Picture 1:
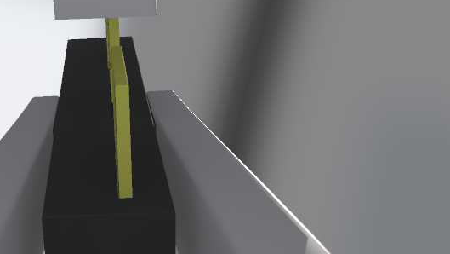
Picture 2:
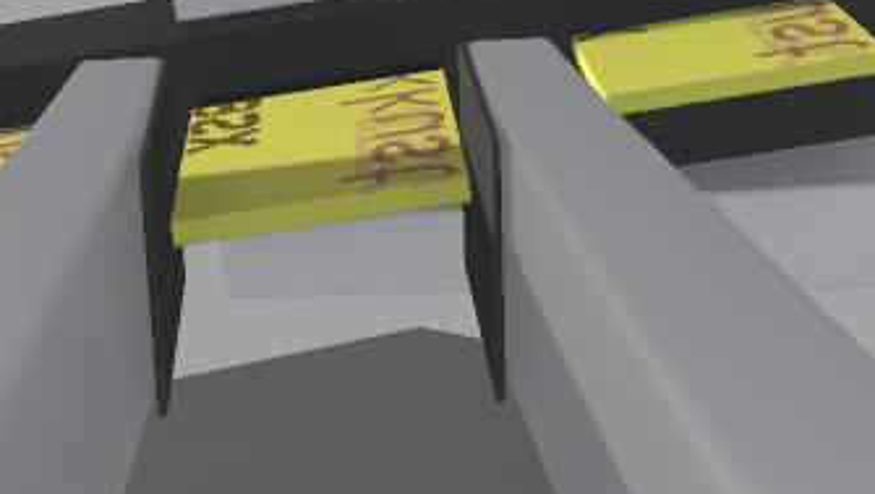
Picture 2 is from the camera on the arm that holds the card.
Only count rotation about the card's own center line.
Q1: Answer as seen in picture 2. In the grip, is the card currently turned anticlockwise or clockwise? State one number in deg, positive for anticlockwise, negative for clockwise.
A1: 7

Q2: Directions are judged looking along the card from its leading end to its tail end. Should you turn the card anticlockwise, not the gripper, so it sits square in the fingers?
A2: yes

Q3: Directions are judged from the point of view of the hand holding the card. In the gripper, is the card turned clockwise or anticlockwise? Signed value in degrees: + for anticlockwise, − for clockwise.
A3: 7

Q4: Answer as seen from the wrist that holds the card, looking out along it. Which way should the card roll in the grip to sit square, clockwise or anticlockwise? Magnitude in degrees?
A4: clockwise, 7°
